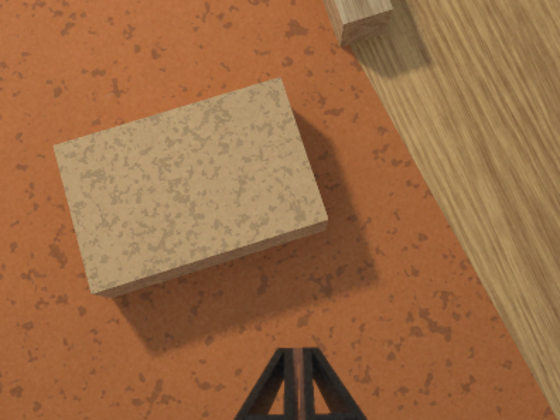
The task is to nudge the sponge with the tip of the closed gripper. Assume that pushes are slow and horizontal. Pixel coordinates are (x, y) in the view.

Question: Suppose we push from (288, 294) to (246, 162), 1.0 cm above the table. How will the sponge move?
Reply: It slides, and turns counterclockwise by about 30° (seen from above).
